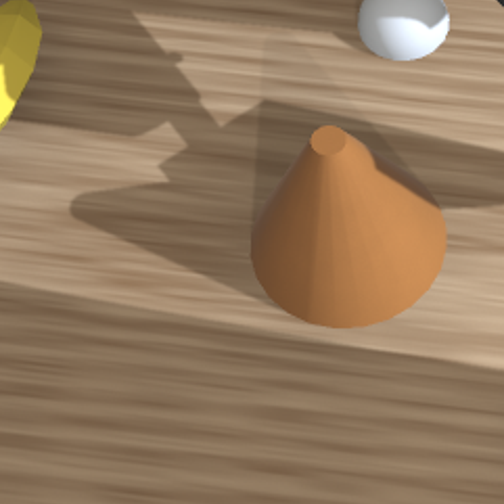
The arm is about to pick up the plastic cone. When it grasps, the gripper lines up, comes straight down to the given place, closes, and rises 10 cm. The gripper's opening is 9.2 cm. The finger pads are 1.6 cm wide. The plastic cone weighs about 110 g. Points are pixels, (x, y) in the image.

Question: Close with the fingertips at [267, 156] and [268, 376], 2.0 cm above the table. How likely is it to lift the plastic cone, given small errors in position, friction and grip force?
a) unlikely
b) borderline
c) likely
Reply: a
